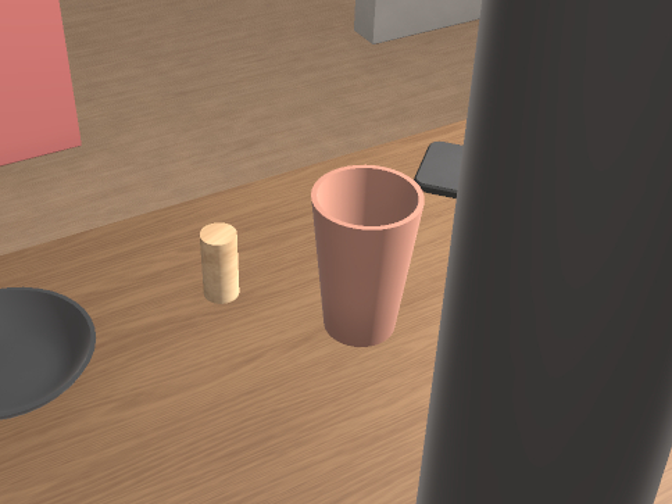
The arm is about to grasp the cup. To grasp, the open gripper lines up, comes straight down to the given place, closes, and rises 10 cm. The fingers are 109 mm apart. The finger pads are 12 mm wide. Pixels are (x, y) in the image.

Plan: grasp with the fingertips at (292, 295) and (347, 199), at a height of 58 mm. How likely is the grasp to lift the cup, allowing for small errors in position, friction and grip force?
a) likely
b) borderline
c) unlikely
c
